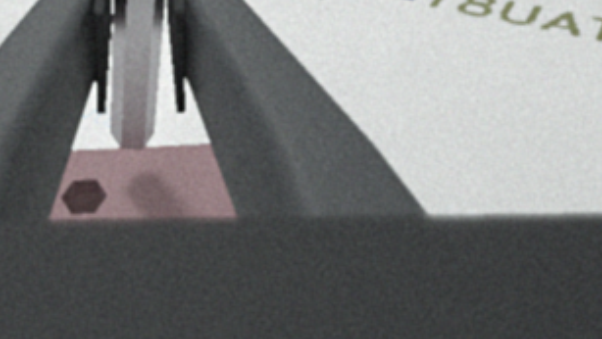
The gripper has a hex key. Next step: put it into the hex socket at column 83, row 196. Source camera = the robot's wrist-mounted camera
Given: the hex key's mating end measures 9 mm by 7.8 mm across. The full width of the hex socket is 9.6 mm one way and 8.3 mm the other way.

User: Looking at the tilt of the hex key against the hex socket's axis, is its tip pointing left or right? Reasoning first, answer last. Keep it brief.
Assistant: Tip at (132, 134)
30 mm back along its center line: (137, 33)
If it were straight, that would be at (116, 28)
The difference has a component of 19.7 px right
At about 5.63 px/mm, that's 19.7 / 5.63 = 3.5 mm
Its back end leans asin(3.5 / 30) = 7° that way, so its tip points left
So: Left
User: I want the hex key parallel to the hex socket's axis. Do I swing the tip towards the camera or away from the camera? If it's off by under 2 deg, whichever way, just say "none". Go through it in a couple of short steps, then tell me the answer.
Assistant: If it were straight, the hex key would be seen about 39° from end-on
It's seen about 36° from end-on
Its back end leans 39 - 36 = 3° towards the camera, so its tip points away from the camera
So: Towards
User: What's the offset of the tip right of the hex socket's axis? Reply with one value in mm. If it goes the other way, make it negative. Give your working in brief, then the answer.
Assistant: Tip at (132, 134), hex socket at (83, 196)
Gap along the axis ≈ 11.5 mm
Pushed straight in, it lands at (137, 169)
Its miss has a component of 57.1 px right
Scale that way ≈ 4.89 px/mm
Offset = 57.1 / 4.89 = 11.7 mm
So: 11.7
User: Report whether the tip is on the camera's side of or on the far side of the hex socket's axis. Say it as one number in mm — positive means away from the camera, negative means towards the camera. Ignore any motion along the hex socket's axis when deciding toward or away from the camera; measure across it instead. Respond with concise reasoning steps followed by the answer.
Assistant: Tip at (132, 134), hex socket at (83, 196)
Gap along the axis ≈ 11.5 mm
Pushed straight in, it lands at (137, 169)
Its miss has a component of 16.5 px away from the camera
Scale that way ≈ 4.01 px/mm
Offset = 16.5 / 4.01 = 4.1 mm
So: 4.1
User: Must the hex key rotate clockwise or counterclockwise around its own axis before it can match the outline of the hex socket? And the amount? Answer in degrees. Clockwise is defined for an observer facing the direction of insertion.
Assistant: Clockwise, 1 deg
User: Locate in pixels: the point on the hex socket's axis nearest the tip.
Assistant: (76, 161)
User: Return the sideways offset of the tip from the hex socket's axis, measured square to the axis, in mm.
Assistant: 12.4 mm
